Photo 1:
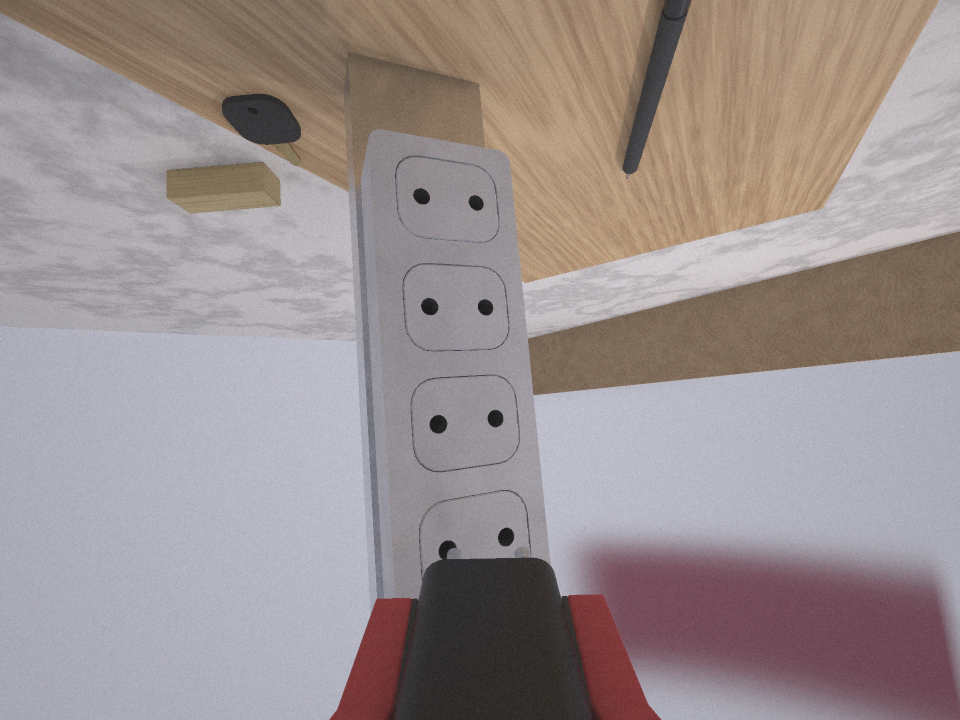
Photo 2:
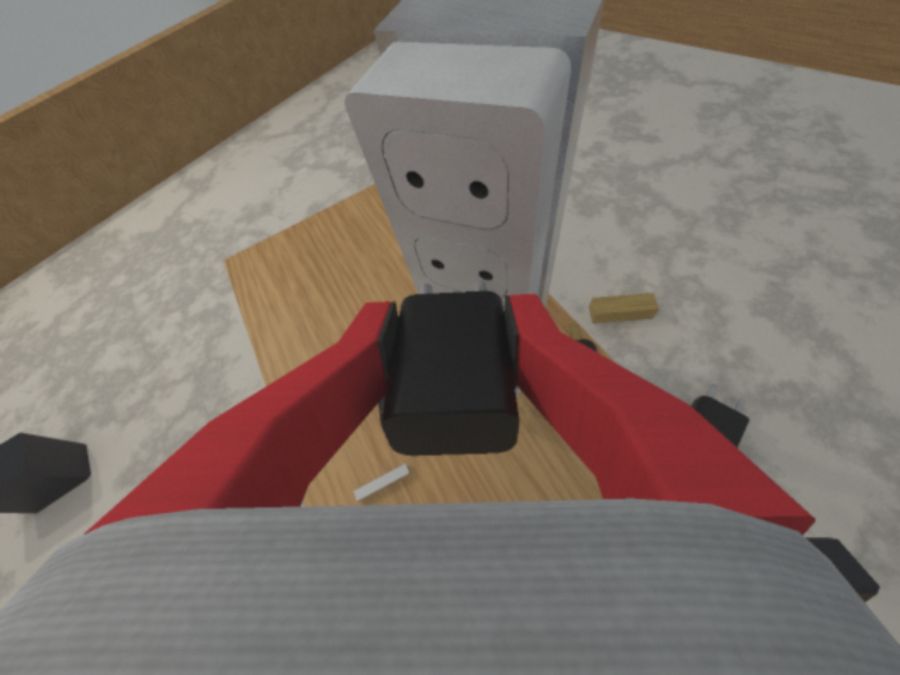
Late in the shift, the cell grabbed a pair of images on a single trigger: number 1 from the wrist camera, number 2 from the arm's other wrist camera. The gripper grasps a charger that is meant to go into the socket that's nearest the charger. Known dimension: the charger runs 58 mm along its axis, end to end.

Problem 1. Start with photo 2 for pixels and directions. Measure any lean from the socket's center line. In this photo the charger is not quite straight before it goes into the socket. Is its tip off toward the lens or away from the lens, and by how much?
Away from the lens, 25°

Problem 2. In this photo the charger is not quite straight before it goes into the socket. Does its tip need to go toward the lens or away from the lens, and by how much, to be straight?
Toward the lens, 25°

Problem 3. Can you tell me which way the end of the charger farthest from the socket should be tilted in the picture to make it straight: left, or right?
Left

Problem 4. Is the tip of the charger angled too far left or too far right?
Too far left

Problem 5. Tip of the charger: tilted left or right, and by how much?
Left by 15°
